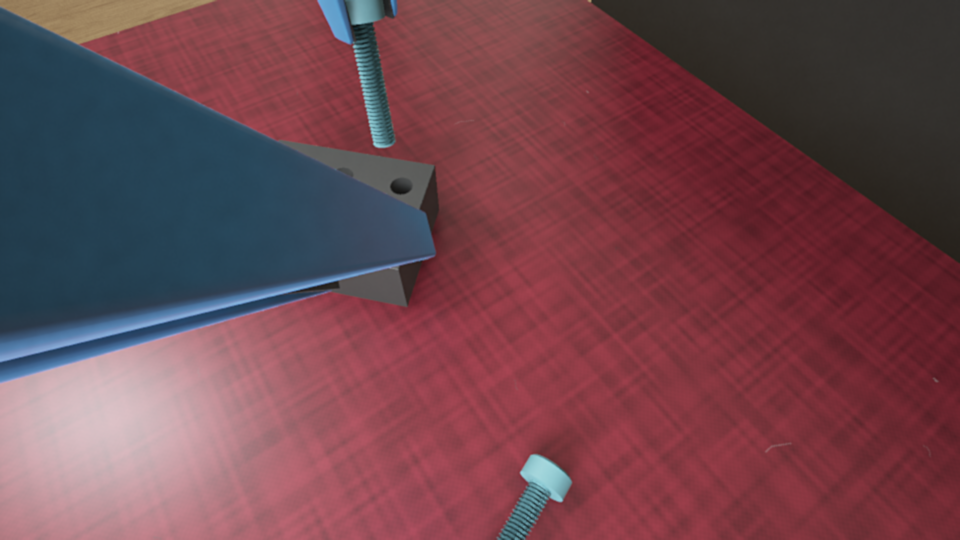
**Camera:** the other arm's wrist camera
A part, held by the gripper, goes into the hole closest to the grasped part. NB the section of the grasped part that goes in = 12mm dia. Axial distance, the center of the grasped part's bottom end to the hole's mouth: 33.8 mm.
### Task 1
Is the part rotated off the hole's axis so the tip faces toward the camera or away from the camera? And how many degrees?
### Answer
22° toward
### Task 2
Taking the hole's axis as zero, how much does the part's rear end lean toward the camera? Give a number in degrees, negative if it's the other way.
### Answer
-22
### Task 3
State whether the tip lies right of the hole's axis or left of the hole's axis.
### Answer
left
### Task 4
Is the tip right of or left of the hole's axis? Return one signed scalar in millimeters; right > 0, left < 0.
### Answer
-4.5
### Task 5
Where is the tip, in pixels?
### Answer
(384, 143)
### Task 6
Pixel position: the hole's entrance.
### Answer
(401, 186)
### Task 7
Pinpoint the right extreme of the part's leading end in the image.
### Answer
(395, 141)
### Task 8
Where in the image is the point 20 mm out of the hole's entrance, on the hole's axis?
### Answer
(396, 161)
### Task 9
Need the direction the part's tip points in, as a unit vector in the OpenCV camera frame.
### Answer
[0.08, 0.79, 0.61]
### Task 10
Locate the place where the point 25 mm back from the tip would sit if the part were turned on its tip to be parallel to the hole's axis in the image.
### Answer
(377, 104)
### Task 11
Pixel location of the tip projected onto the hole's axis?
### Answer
(393, 143)
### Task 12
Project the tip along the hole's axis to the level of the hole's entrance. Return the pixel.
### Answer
(393, 186)
